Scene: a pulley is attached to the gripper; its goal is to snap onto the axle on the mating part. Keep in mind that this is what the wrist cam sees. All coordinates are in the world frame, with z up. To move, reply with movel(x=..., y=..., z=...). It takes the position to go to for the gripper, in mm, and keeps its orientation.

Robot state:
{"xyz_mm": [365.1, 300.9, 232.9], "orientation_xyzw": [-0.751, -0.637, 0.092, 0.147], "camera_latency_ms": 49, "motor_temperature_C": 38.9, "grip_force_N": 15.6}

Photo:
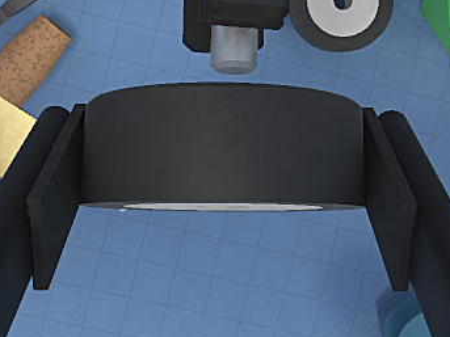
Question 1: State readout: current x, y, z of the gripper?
[365.1, 300.9, 232.9]
